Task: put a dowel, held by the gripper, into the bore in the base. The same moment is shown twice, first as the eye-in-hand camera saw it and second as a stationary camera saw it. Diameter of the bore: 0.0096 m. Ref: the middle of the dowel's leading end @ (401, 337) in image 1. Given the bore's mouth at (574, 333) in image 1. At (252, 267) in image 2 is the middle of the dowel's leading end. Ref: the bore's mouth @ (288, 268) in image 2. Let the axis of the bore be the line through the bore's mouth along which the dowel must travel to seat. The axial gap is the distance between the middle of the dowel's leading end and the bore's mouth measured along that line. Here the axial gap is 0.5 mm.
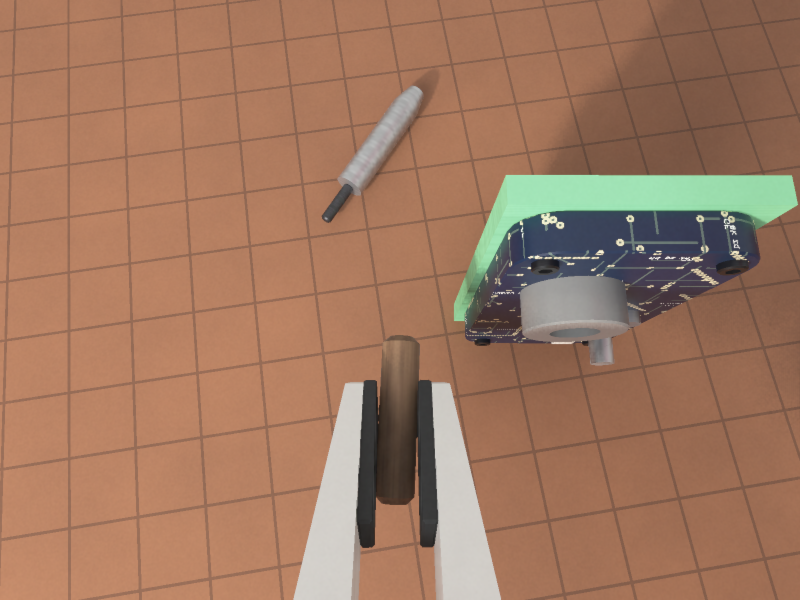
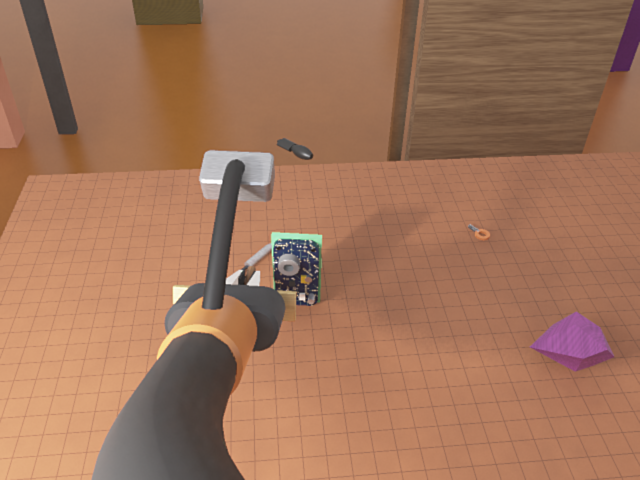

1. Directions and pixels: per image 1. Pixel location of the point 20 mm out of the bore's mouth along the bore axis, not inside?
(583, 438)

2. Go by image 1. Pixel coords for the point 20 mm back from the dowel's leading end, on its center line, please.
(396, 440)

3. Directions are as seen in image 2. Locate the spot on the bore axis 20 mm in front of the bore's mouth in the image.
(286, 283)

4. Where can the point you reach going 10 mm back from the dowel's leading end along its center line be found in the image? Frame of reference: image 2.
(250, 275)

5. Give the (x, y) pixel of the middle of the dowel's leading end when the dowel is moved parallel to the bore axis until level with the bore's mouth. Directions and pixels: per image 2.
(252, 267)

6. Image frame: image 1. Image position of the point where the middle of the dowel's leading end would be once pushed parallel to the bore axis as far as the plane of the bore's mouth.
(401, 334)

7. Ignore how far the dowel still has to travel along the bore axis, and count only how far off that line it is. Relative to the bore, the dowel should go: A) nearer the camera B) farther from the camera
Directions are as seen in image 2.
A

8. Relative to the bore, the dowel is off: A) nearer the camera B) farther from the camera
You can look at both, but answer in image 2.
B

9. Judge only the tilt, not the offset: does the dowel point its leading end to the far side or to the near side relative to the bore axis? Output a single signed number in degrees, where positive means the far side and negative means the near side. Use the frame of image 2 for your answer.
-1

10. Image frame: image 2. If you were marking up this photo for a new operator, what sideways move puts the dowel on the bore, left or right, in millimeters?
Right, 33.2 mm

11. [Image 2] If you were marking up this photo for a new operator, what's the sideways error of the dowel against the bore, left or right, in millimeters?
Left, 33.2 mm

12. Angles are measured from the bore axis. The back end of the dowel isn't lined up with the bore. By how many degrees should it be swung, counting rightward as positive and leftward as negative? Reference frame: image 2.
+3°

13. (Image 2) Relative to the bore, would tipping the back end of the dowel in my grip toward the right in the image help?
Yes
